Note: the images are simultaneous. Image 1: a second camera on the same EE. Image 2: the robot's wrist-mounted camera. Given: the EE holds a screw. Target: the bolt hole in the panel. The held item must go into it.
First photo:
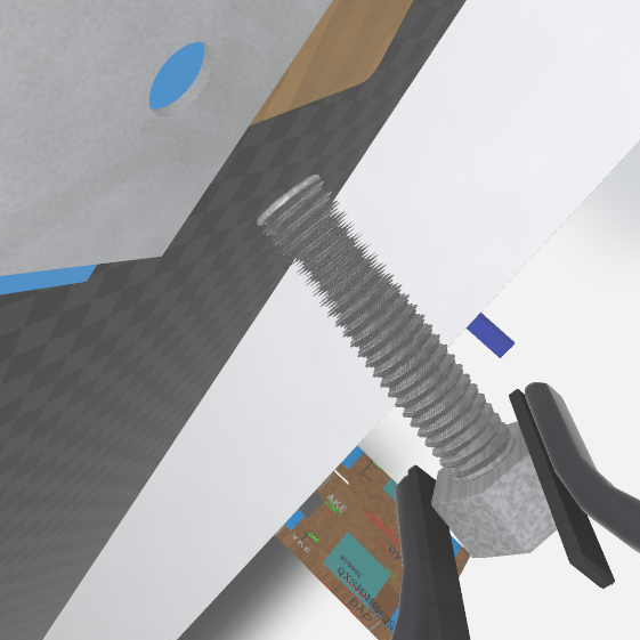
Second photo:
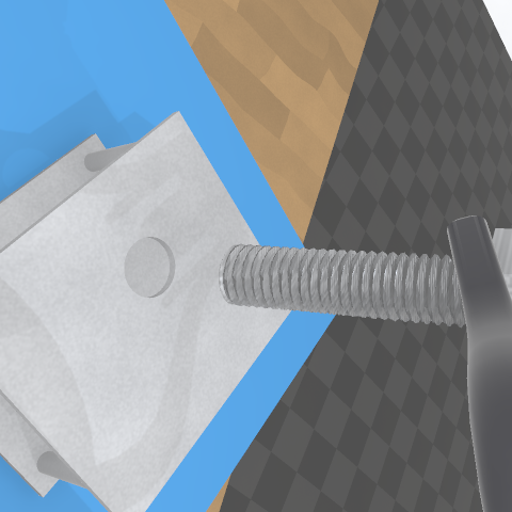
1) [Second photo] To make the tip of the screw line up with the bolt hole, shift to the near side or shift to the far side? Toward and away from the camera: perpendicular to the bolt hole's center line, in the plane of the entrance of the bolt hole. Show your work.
The second photo: tip at (234, 274), bolt hole at (150, 267)
The first photo: tip at (286, 197), bolt hole at (182, 80)
Let g be the gap along the axis, d the offset away from the second photo's camera, and s the offset downward in the second photo
s ≈ 1.9 mm
In the second photo it looks 15.6 mm out along the axis: 0.58 g + 0.81 d - 0.01 s = 15.6
In the first photo it looks 21.5 mm out along the axis: 0.87 g + 0.45 d - 0.22 s = 21.5
Solving: g = 24.2 mm, d = 2.0 mm
Answer: near side
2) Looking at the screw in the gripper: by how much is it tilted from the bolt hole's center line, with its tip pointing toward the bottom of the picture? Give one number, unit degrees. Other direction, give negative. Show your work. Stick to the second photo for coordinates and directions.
Tip at (234, 274)
30 mm back along its center line: (380, 285)
If it were straight, that would be at (358, 271)
The difference has a component of 15.2 px toward the bottom of the picture
At about 5.93 px/mm, that's 15.2 / 5.93 = 2.6 mm
Its back end leans asin(2.6 / 30) = 5° that way, so its tip points toward the top of the picture
Answer: -5
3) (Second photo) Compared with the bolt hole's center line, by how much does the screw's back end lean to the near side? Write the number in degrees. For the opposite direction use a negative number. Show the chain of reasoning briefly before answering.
Tip at (234, 274)
30 mm back along its center line: (380, 285)
If it were straight, that would be at (358, 271)
The difference has a component of 27.5 px to the far side
At about 3.45 px/mm, that's 27.5 / 3.45 = 8.0 mm
Its back end leans asin(8.0 / 30) = 15° that way, so its tip points to the near side
Answer: -15
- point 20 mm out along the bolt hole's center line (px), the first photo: (275, 164)
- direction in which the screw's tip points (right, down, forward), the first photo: [-0.61, -0.79, -0.08]
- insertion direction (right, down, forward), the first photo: [-0.72, -0.68, 0.16]
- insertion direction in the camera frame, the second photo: [-0.77, 0.09, 0.63]
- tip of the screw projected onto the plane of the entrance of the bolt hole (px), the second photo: (157, 275)
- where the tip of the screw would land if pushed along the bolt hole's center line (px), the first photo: (173, 95)
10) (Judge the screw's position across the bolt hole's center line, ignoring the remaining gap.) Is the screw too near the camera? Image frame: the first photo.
No
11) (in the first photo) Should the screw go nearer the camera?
Yes
